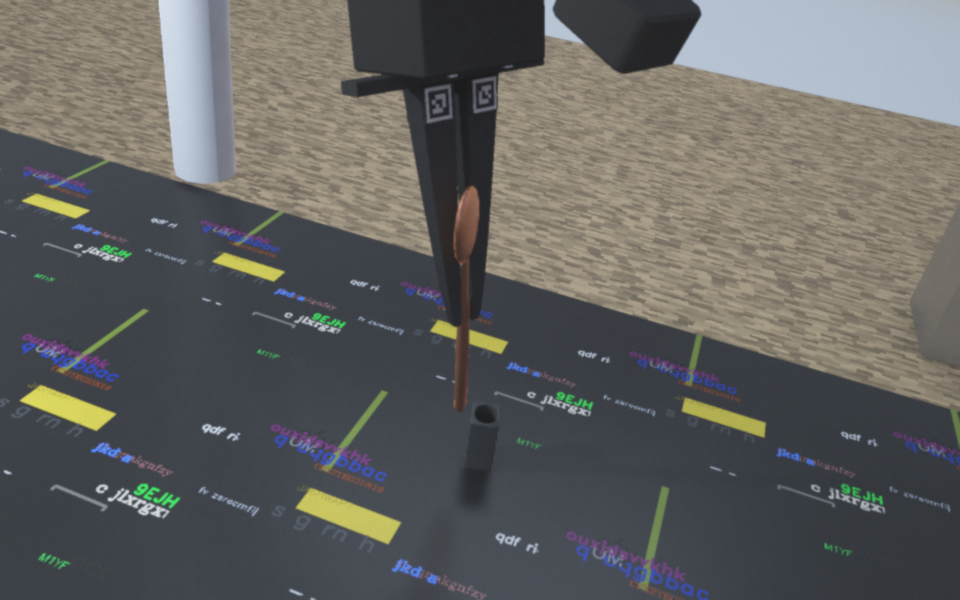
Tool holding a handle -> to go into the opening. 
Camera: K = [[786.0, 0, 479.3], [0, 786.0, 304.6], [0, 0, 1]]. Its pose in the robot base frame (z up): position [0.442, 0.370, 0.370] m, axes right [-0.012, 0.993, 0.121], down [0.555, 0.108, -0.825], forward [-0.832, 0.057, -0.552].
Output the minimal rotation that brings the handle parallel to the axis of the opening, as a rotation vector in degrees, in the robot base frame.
[-5, -7, 0]
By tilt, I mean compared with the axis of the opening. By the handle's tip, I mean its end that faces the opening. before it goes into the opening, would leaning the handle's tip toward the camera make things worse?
no
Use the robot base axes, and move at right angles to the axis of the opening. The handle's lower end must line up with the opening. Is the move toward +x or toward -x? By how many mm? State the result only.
-x, 10.6 mm
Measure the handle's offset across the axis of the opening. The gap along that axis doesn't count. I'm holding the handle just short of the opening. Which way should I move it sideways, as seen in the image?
Right.
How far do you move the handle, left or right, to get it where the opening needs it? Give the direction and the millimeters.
15.8 mm right
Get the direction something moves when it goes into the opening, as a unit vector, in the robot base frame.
[0.00, 0.00, -1.00]
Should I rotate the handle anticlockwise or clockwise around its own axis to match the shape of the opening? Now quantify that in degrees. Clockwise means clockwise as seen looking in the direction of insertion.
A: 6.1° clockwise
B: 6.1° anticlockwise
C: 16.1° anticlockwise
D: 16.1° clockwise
C
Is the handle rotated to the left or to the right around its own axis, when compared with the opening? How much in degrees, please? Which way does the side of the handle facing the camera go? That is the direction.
left, 16.1°
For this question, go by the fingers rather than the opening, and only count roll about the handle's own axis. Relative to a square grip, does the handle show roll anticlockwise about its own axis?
yes
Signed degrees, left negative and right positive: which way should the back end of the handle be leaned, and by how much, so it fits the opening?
+3.9°
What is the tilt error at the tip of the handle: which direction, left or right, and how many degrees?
Right, 3.9°
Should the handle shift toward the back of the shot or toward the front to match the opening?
Toward the back
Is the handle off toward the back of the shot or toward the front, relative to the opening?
Toward the front
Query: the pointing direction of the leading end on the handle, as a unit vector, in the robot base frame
[-0.13, 0.08, -0.99]
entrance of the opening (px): (486, 413)
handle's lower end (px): (460, 408)
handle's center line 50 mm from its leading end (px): (462, 348)
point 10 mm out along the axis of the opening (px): (488, 401)
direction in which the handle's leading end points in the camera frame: [-0.04, 0.75, 0.66]
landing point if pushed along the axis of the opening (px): (458, 422)
